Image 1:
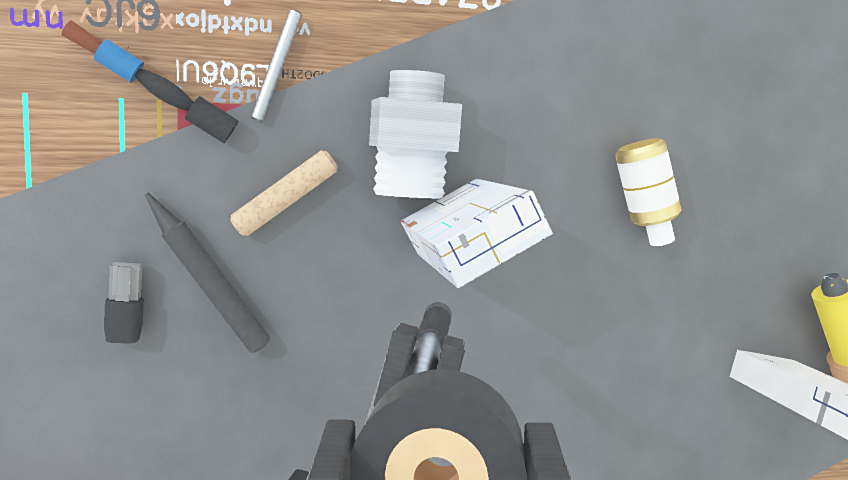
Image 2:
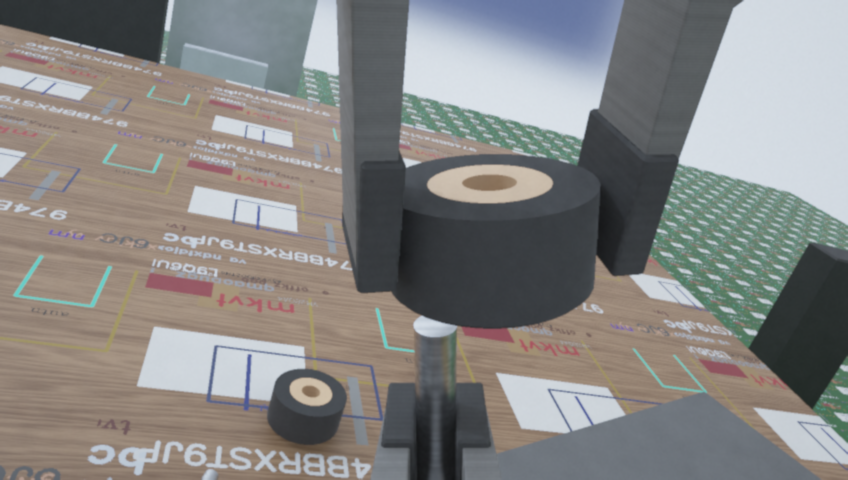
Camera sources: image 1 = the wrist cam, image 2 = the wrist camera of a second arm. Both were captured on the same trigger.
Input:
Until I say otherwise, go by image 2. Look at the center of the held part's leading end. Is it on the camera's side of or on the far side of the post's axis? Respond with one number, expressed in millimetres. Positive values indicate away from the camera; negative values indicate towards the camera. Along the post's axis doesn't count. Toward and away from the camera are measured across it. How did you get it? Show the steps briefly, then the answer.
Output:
Image 2: leading end at [489, 280], post at [435, 324]
Image 1: leading end at [443, 446], post at [410, 405]
Let g be the gap along the axis, d the offset away from image 2's camera, and s the offset to the right in image 2
s ≈ 9.6 mm
In image 2 it looks 7.7 mm out along the axis: 0.84 g + 0.54 d - 0.02 s = 7.7
In image 1 it looks 6.2 mm out along the axis: 0.37 g - 0.93 d + 0.01 s = 6.2
Solving: g = 10.8 mm, d = -2.3 mm
Final answer: -2.3
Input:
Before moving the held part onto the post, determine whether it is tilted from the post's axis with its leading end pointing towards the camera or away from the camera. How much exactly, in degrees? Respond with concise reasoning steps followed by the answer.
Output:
If it were straight, the held part would be seen about 61° from end-on
It's seen about 64° from end-on
Its back end leans 64 - 61 = 3° away from the camera, so its leading end points towards the camera
Final answer: towards, 3 deg
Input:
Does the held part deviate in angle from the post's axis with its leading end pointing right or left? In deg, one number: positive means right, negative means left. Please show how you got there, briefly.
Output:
Leading end at [489, 280]
10 mm back along its center line: [489, 226]
If it were straight, that would be at [491, 227]
The difference has a component of 2.0 px left
At about 6.02 px/mm, that's 2.0 / 6.02 = 0.3 mm
Its back end leans asin(0.3 / 10) = 2° that way, so its leading end points right
Final answer: 2
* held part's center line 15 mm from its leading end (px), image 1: [437, 473]
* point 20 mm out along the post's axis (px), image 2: [434, 225]
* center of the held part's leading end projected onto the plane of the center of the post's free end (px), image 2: [488, 333]
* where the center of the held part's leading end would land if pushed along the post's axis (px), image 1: [446, 427]
